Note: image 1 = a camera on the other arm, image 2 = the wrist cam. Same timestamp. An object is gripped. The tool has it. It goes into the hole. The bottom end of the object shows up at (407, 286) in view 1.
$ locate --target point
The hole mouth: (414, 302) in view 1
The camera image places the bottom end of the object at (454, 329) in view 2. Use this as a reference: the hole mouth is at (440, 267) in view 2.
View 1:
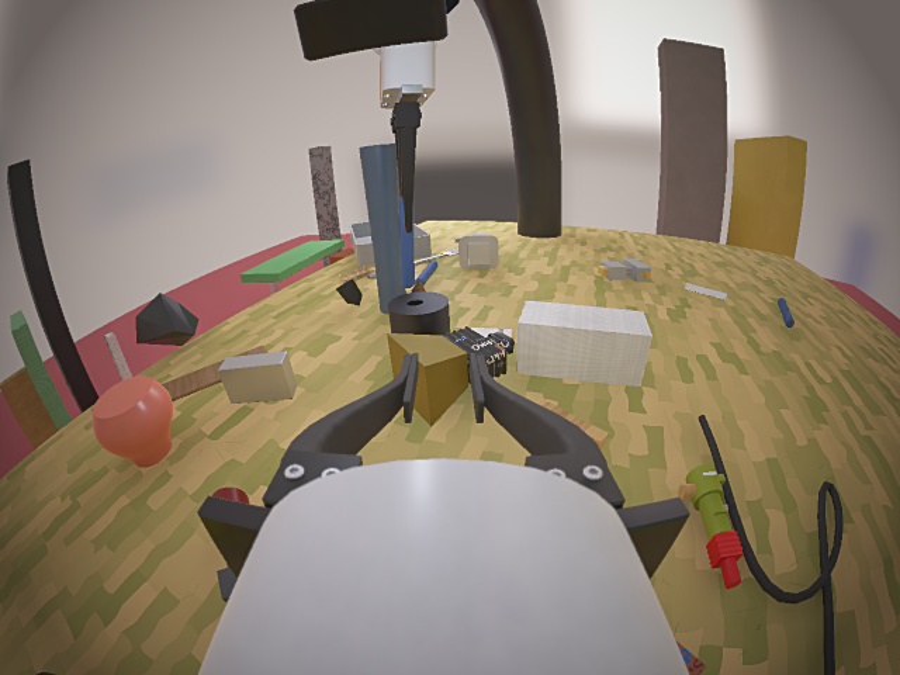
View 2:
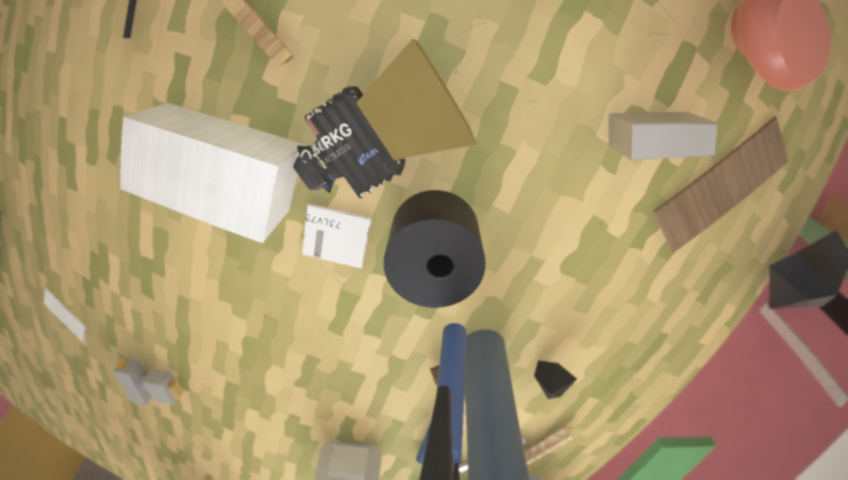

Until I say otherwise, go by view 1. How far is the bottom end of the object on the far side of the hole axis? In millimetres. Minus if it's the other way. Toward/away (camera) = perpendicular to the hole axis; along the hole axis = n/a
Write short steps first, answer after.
View 1: tip at (407, 286), hole at (414, 302)
View 2: tip at (454, 329), hole at (440, 267)
Let g be the gap along the axis, d the offset away from view 1's camera, and s the offset to the right in view 1
s ≈ -3.8 mm
In view 1 it looks 12.5 mm out along the axis: 0.93 g + 0.37 d = 12.5
In view 2 it looks 28.2 mm out along the axis: 0.51 g + 0.86 d + 0.07 s = 28.2
Solving: g = 0.4 mm, d = 32.9 mm
Final answer: +32.9

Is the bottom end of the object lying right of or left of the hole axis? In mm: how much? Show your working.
Tip at (407, 286), hole at (414, 302)
Gap along the axis ≈ 0.4 mm
Pushed straight in, it lands at (408, 287)
Its miss has a component of 5.2 px left
Scale that way ≈ 1.37 px/mm
Offset = 5.2 / 1.37 = 3.8 mm
Final answer: left, 3.8 mm

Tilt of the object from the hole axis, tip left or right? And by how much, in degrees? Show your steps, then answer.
Tip at (407, 286)
30 mm back along its center line: (407, 248)
If it were straight, that would be at (404, 248)
The difference has a component of 2.8 px right
At about 1.35 px/mm, that's 2.8 / 1.35 = 2.1 mm
Its rear end leans asin(2.1 / 30) = 4° that way, so its tip points left
Final answer: left, 4 degrees
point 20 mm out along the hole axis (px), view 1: (412, 274)
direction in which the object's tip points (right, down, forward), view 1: [-0.02, 0.90, 0.44]
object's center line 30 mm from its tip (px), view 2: (451, 376)
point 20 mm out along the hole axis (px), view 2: (440, 294)
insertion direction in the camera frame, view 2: [0.03, -0.45, 0.89]
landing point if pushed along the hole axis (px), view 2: (454, 328)

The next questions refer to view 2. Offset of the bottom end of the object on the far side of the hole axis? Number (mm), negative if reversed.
+32.7
